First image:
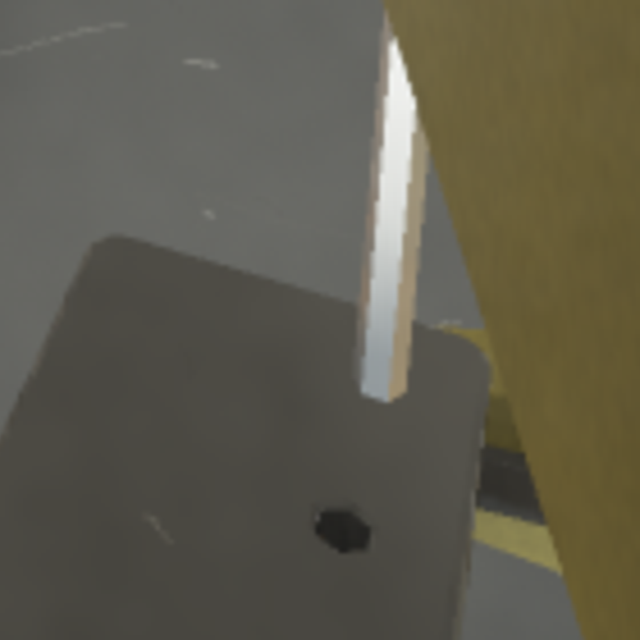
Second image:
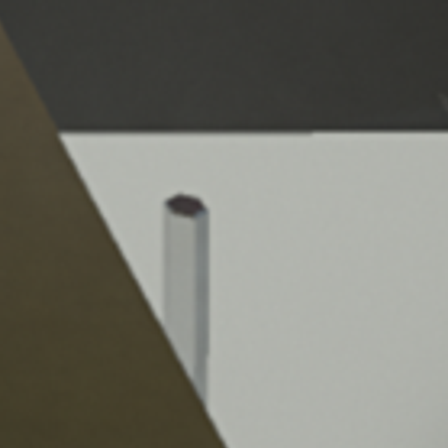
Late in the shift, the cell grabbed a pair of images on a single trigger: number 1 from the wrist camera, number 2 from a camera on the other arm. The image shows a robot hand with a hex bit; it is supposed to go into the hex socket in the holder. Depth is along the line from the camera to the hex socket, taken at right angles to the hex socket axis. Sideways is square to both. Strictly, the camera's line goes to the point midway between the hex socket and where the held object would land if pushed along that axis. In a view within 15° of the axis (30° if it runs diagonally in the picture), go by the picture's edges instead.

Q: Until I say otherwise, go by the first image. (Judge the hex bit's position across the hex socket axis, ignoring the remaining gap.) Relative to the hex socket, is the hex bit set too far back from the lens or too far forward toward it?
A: Too far back from the lens, 3 mm.
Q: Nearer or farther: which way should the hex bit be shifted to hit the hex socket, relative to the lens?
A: Nearer
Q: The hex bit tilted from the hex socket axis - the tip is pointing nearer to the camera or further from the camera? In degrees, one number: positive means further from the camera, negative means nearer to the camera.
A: 2
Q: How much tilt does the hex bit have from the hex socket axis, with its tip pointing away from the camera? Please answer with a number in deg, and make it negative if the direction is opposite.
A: 2
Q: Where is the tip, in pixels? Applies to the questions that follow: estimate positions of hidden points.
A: (379, 385)
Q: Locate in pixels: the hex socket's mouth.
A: (343, 525)
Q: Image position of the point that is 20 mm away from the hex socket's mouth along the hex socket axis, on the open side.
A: (372, 225)
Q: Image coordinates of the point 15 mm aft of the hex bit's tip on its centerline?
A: (399, 164)
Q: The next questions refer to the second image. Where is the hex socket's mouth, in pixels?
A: (225, 86)
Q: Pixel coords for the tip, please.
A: (186, 203)
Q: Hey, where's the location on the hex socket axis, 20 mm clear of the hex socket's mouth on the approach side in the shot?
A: (212, 359)
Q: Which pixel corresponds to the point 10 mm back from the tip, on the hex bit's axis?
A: (185, 340)
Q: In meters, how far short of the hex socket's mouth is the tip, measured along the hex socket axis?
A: 0.008 m
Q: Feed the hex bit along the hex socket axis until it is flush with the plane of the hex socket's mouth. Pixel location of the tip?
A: (191, 93)
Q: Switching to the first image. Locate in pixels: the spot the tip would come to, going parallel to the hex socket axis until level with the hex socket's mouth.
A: (367, 498)
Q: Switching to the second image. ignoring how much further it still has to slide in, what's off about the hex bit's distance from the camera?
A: it's too close
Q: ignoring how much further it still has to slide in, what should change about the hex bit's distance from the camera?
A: make it farther
